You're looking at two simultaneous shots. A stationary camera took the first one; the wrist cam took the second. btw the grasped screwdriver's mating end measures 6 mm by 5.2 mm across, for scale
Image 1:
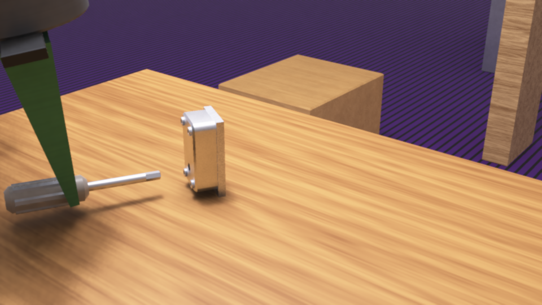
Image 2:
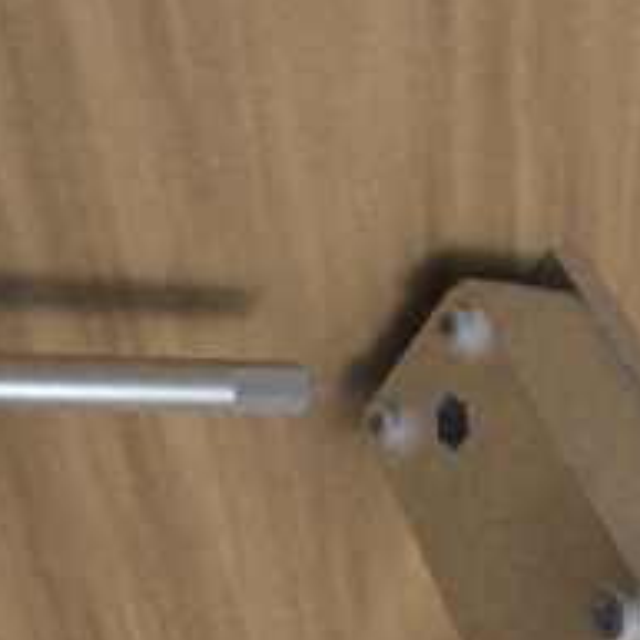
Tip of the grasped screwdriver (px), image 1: (159, 174)
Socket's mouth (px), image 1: (189, 167)
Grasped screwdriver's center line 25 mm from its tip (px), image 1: (122, 181)
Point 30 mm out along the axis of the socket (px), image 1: (144, 174)
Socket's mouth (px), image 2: (450, 421)
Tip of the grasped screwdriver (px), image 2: (300, 386)
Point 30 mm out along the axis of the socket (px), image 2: (226, 398)
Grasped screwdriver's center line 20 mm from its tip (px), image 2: (141, 383)
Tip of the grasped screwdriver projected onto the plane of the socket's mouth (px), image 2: (444, 402)
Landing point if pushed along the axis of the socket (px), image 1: (189, 170)
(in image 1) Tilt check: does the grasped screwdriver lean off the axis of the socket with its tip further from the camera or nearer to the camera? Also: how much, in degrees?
4.8° further
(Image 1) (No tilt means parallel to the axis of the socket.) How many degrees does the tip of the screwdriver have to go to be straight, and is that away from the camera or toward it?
4.8°, toward the camera
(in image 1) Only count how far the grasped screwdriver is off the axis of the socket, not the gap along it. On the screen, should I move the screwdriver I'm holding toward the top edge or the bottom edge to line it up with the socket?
top
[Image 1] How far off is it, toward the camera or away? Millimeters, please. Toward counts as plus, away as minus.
-1.6 mm
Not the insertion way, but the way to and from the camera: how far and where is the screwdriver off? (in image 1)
1.6 mm too far from the camera
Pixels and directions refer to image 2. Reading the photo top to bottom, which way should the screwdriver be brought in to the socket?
Toward the bottom
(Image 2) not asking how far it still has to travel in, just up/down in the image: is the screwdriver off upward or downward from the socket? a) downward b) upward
b
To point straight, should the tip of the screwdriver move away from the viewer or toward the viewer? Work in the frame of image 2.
away
